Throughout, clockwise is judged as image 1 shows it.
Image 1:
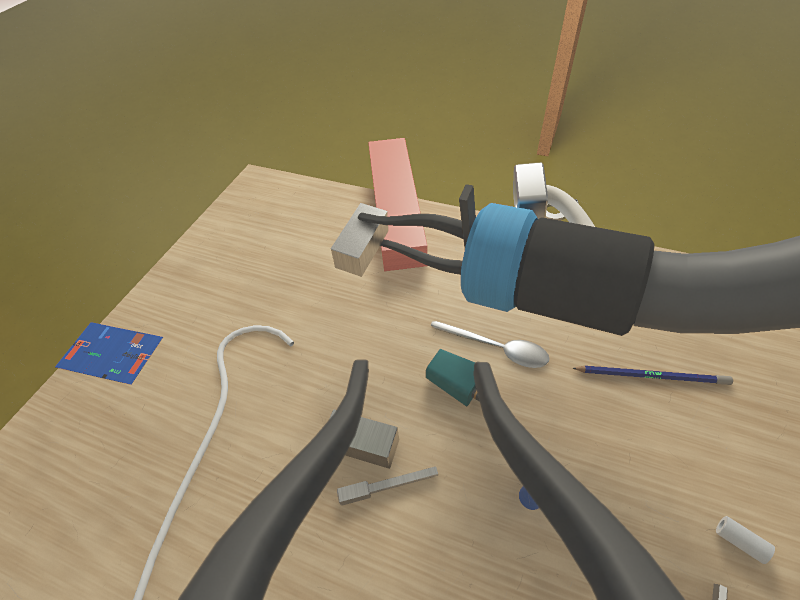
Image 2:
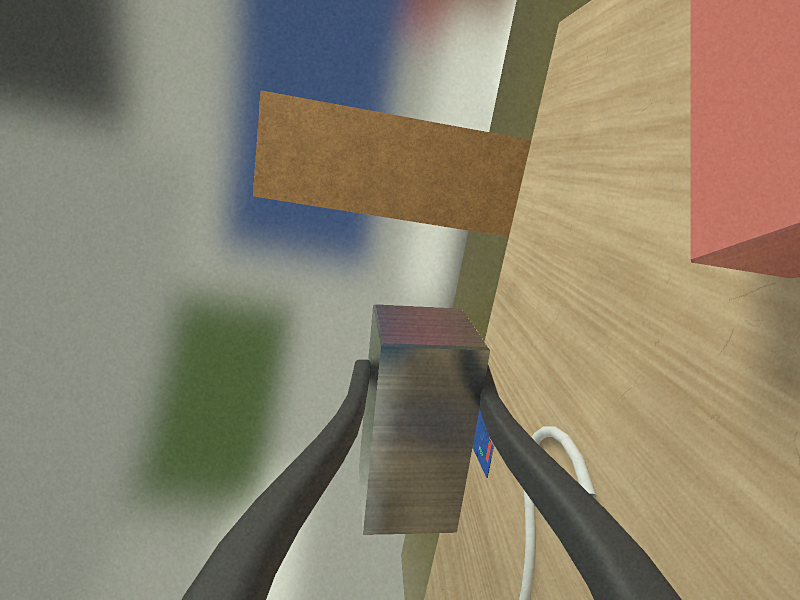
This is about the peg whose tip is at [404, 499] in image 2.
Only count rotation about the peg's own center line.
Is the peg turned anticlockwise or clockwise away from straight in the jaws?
Clockwise
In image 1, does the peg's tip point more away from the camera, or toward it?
Toward
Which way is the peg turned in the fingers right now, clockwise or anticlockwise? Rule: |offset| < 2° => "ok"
Clockwise
